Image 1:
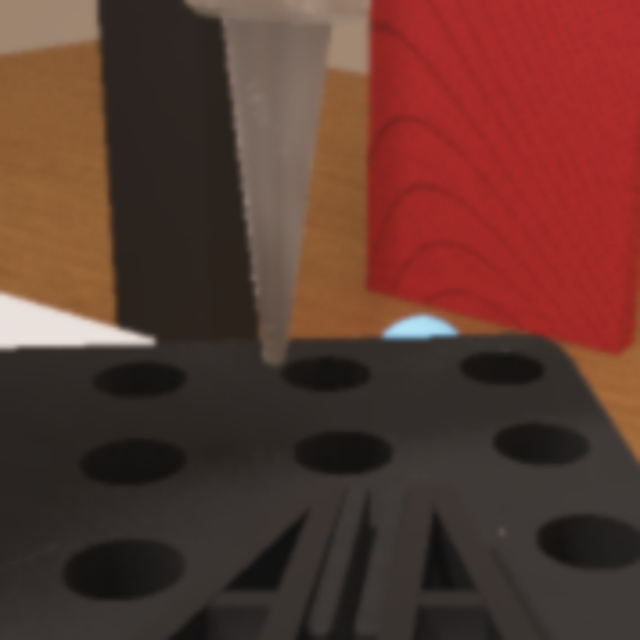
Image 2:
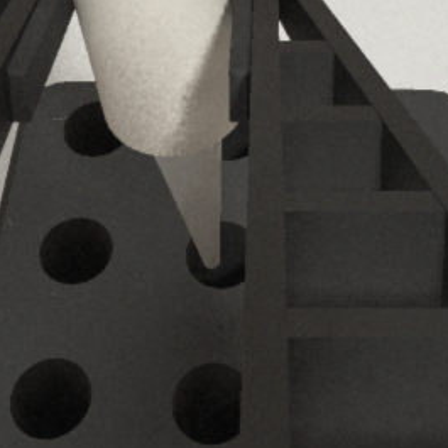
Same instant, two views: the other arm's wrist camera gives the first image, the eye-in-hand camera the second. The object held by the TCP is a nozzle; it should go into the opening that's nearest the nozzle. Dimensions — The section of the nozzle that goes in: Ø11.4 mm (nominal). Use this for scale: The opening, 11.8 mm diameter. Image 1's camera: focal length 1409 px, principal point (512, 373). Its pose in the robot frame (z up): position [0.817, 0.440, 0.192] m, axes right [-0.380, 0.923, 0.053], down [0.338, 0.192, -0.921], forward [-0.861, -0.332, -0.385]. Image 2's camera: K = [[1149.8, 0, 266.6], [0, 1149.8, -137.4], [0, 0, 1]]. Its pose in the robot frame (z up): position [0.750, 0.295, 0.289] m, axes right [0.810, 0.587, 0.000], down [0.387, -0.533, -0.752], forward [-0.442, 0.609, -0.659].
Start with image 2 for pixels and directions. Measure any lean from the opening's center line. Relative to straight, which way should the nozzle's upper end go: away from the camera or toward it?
Its upper end should go toward the camera.
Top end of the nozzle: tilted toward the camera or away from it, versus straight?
Away
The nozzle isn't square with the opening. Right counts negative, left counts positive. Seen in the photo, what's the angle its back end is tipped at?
5°
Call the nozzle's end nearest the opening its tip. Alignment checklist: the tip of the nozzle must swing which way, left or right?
left
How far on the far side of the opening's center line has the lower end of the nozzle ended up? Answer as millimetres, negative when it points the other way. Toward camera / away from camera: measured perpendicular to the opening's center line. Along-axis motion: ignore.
-8
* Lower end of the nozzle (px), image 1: (274, 361)
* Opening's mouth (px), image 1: (343, 452)
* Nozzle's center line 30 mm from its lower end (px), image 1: (277, 90)
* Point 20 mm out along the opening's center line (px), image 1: (344, 289)
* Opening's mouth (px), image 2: (222, 254)
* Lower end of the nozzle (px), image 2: (211, 261)
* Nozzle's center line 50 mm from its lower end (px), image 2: (164, 34)
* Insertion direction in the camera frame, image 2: [0.00, 0.75, 0.66]
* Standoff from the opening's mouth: 11 mm
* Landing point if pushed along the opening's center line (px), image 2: (214, 299)
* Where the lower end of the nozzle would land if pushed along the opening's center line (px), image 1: (275, 452)
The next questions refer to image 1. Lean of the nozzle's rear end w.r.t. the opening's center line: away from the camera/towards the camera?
Away
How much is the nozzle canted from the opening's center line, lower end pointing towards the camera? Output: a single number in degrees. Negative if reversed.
5
